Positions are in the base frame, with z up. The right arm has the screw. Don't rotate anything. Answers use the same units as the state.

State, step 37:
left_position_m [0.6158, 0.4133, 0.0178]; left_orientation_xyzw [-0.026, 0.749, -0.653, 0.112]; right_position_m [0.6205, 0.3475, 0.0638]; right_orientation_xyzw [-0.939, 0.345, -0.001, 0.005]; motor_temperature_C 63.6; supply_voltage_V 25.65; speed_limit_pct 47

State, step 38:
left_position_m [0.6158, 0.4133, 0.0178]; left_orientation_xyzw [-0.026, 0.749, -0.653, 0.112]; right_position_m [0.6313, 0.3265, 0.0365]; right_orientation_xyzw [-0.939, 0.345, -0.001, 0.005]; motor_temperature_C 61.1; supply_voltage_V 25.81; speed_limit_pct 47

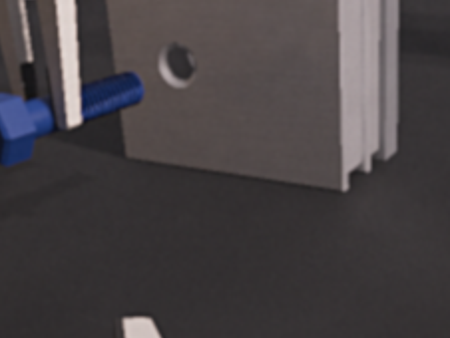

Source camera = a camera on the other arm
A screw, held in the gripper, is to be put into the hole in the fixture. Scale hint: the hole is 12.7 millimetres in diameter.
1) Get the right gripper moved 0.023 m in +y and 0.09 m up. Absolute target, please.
[0.6313, 0.3495, 0.1265]
